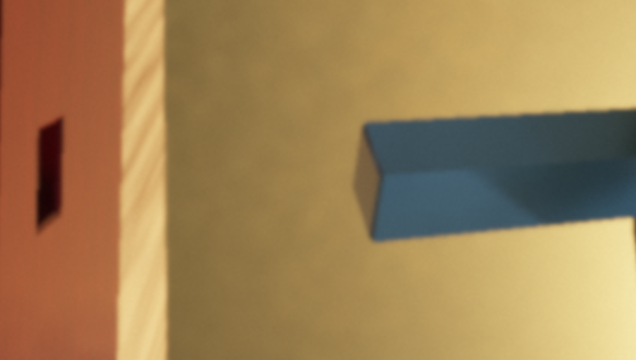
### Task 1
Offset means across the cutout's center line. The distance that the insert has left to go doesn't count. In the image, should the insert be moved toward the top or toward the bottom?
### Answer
Top
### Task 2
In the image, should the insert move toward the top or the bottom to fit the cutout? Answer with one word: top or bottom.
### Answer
top
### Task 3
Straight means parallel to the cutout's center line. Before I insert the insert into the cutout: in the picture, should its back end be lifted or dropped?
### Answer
Dropped
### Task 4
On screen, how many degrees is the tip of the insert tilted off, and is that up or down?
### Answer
4°, down
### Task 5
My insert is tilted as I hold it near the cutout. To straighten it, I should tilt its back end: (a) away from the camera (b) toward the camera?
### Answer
b
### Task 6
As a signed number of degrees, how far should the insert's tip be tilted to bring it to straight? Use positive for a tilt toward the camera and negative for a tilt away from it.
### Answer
-13°
